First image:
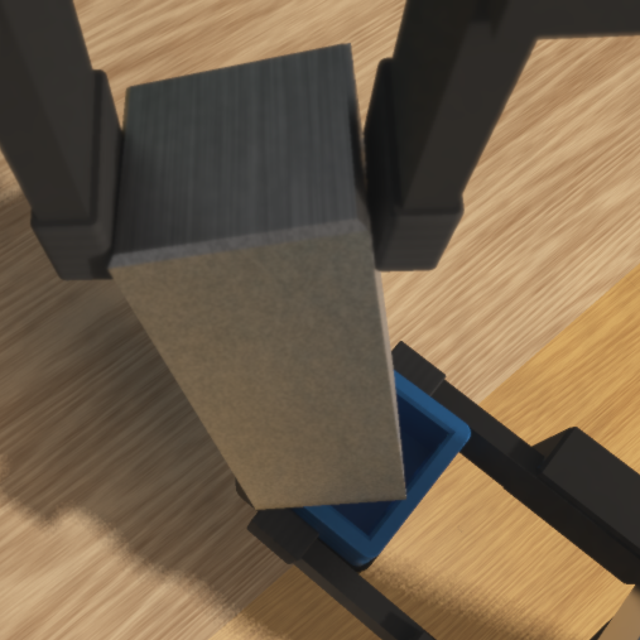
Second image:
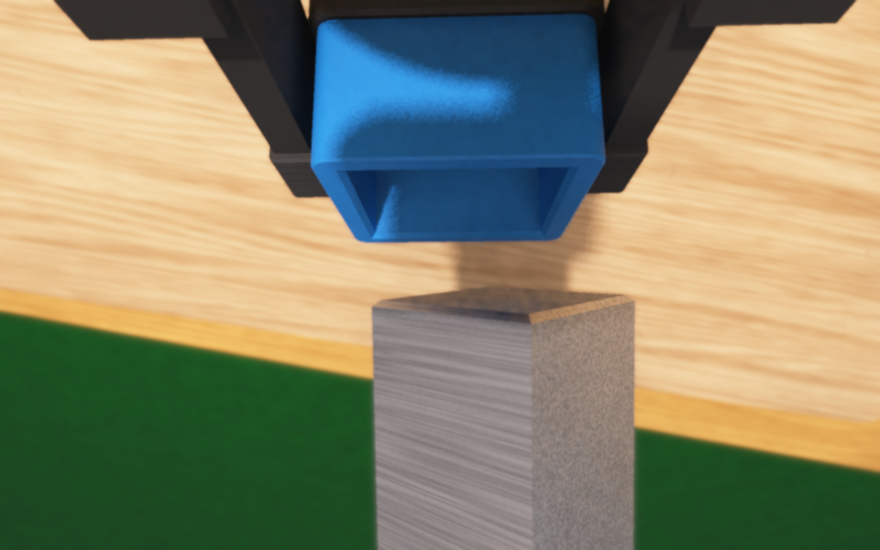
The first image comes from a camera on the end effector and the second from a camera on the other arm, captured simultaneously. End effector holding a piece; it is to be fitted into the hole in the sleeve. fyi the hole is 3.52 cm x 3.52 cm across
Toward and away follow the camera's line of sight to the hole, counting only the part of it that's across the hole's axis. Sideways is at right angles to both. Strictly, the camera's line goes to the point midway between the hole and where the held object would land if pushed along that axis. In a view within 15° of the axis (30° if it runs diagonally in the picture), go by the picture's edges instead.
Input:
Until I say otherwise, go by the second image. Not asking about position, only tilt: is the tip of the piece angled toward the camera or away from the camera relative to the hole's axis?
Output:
Toward

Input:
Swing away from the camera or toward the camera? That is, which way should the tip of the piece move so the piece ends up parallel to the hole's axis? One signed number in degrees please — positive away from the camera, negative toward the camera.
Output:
17

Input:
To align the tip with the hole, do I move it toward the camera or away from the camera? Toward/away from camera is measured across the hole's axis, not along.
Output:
Toward

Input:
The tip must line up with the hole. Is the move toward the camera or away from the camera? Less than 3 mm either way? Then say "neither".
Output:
Toward

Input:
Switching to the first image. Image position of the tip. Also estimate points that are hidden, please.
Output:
(326, 438)

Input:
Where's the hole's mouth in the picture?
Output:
(355, 440)

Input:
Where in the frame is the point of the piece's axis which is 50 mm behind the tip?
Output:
(291, 330)

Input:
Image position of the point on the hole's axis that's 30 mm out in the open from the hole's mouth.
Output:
(374, 408)

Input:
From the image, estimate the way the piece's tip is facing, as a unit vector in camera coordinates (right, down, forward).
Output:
[0.26, 0.47, 0.84]

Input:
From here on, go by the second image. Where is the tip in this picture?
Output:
(504, 297)

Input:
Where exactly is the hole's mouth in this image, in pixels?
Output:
(457, 209)

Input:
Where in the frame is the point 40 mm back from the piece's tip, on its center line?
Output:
(506, 505)

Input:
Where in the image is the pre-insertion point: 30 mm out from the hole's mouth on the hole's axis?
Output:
(459, 374)

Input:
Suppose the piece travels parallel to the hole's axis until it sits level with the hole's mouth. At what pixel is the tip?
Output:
(502, 217)

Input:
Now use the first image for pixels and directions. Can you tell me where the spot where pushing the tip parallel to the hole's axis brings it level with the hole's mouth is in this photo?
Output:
(320, 452)
